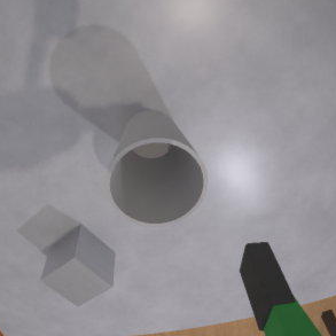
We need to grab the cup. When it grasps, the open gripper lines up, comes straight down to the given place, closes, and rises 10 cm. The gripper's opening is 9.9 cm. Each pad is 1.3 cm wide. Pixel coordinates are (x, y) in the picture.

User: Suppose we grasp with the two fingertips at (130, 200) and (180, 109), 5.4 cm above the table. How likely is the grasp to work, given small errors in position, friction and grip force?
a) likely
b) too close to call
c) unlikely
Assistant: a
